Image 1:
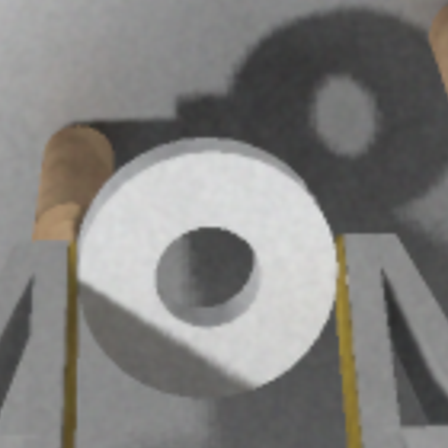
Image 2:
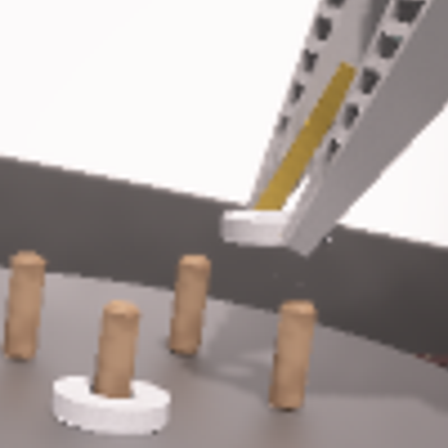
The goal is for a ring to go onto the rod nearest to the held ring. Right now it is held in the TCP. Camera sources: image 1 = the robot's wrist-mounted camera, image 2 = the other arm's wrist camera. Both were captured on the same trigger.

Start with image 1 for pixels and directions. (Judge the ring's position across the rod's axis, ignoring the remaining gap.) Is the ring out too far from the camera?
No
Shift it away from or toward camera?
Away
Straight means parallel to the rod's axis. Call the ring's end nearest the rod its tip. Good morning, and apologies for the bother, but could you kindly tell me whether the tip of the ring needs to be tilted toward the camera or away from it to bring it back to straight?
Toward
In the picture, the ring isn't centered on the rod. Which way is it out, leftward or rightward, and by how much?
Rightward, 10.6 mm
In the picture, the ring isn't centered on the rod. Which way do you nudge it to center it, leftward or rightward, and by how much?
Leftward, 10.6 mm
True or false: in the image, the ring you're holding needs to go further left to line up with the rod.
True
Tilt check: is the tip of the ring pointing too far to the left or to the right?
left
